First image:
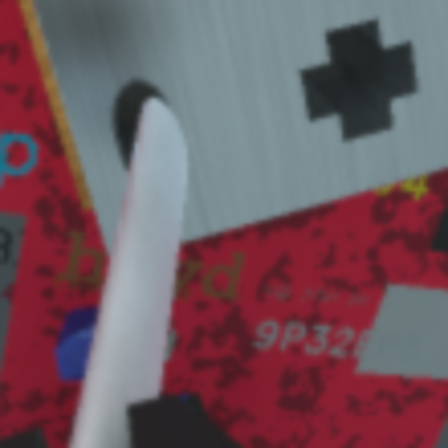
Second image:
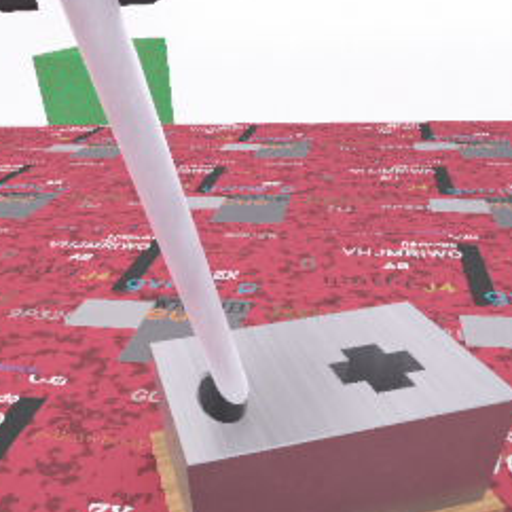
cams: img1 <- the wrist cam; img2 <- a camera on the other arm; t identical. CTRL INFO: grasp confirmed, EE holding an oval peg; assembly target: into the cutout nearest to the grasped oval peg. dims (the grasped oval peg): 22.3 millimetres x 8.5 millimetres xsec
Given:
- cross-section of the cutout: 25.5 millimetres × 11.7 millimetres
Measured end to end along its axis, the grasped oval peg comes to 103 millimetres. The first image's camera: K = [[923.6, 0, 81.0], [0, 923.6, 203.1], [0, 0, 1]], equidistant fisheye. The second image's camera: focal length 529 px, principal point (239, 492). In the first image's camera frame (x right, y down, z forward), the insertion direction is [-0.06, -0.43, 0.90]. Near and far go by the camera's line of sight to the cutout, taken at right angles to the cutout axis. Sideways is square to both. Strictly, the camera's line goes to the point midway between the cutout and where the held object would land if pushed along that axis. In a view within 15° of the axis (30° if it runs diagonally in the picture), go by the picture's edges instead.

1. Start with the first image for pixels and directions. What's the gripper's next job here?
Swing the oval peg's back end 15.9° right and 5.8° towards the camera, pivoting on its tip. Shift the oval peg 3.1 mm left. Then slide it straight in.
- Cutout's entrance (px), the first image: (147, 139)
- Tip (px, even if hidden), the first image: (165, 143)
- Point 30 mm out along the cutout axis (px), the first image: (169, 200)
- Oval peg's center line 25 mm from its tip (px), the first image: (153, 216)
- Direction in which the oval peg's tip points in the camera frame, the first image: [0.16, -0.59, 0.79]
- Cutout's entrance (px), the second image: (220, 395)
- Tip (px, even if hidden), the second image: (229, 379)
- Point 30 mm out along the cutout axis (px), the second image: (212, 290)
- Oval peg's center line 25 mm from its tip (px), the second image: (201, 303)
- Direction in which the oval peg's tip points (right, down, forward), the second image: [0.26, 0.56, 0.79]
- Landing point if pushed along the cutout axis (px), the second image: (230, 393)
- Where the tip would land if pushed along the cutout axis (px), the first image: (162, 135)
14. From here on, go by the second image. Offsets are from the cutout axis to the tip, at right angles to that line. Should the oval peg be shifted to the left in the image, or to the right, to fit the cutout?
It should be shifted to the left.
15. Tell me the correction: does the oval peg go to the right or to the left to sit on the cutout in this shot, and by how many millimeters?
To the left, 3.0 millimeters
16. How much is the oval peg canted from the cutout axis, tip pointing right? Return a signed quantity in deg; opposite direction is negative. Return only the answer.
13.4
